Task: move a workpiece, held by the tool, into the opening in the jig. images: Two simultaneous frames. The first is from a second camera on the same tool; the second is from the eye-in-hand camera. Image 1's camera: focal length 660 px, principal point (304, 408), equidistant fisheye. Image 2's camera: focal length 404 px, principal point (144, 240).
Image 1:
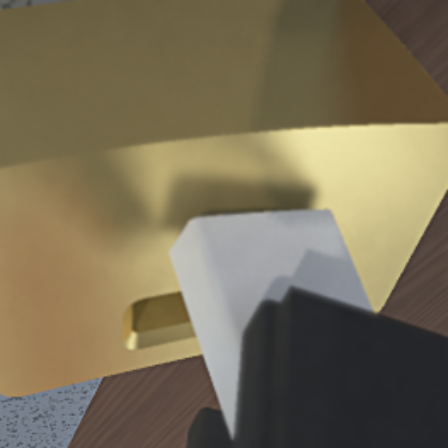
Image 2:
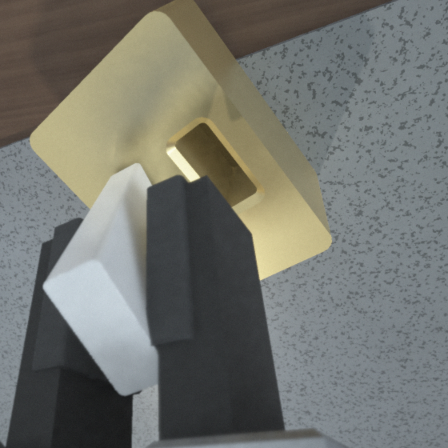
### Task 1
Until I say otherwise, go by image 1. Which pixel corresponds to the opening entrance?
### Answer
(204, 312)

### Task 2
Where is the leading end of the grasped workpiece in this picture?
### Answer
(252, 229)

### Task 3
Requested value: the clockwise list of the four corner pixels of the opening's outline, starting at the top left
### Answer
(135, 307), (276, 280), (265, 316), (134, 344)

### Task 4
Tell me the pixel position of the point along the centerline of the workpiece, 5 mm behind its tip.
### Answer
(264, 261)

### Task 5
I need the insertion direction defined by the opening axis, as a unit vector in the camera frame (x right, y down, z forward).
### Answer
[-0.37, -0.85, 0.37]

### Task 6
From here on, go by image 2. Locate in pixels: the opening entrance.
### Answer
(215, 171)

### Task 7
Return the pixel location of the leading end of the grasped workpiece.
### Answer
(144, 205)

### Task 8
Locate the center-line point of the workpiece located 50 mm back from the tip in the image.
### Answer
(116, 307)

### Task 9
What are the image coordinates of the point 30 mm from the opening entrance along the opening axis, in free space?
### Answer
(200, 237)

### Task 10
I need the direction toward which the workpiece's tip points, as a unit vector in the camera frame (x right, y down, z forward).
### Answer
[0.09, -0.40, 0.91]

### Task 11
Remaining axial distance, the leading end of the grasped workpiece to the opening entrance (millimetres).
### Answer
2.1 mm

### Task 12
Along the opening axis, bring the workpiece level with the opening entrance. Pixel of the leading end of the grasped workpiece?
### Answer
(145, 201)

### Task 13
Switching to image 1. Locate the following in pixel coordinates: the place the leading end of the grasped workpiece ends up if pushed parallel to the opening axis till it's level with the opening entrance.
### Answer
(247, 218)

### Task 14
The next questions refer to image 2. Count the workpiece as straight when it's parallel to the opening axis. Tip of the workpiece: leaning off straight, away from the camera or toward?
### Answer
Away

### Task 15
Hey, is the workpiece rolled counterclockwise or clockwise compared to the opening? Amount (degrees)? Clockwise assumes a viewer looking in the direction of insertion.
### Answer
Clockwise, 12°

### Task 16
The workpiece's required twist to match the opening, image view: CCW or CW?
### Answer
CCW

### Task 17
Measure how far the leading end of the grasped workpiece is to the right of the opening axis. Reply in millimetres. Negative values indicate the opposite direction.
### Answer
-14.3

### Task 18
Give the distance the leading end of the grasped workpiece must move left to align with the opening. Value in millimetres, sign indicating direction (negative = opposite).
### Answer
-14.3

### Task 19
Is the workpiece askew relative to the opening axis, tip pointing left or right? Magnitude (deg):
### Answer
Left, 5°

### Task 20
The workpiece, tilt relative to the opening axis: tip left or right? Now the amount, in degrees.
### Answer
Left, 5°

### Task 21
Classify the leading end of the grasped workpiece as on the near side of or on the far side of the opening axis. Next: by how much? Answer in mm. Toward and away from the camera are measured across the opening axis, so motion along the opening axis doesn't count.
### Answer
Far side, 15.7 mm

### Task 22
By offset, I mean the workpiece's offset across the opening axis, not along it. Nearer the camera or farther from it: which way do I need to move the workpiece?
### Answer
Nearer the camera.
